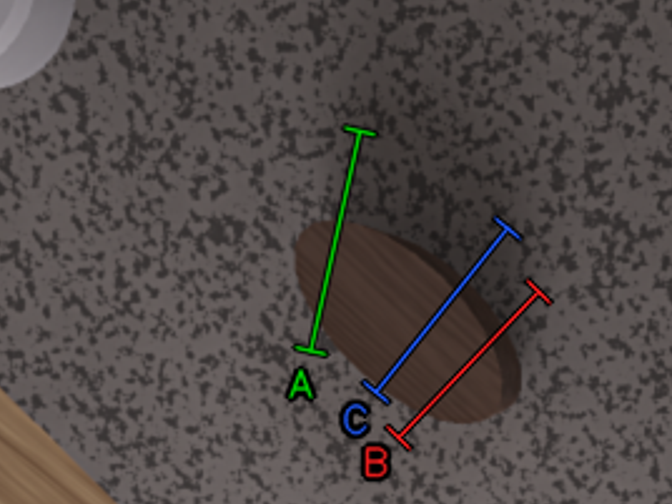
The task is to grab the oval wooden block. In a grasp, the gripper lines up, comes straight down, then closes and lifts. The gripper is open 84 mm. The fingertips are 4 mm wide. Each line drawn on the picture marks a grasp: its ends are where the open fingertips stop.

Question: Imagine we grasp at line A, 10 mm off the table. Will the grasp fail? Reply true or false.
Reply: true
